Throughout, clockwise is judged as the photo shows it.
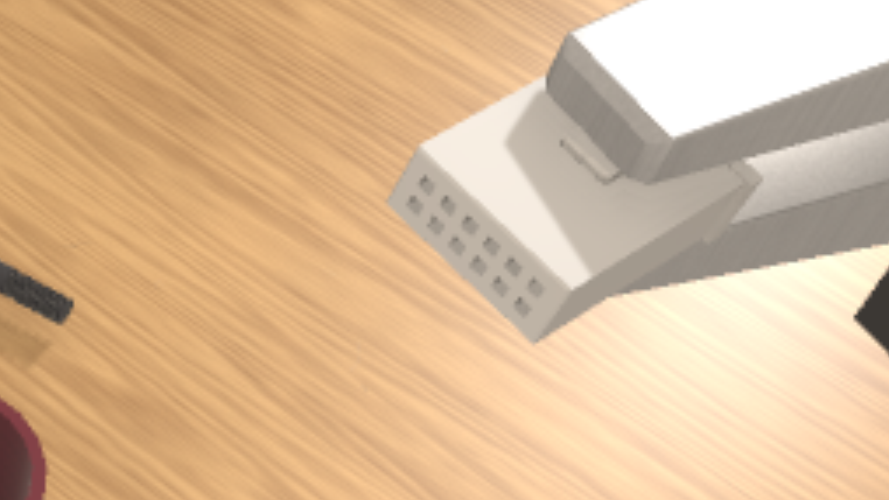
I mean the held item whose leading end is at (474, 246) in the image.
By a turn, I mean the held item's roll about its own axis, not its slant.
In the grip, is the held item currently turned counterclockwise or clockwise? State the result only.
clockwise
